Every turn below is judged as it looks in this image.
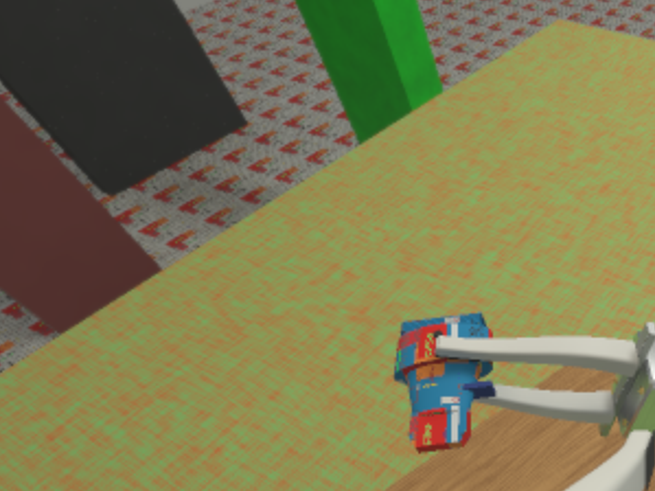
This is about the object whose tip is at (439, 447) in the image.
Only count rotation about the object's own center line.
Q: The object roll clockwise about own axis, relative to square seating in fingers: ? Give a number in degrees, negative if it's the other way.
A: -21
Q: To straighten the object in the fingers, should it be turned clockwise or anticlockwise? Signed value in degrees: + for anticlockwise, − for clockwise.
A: -21
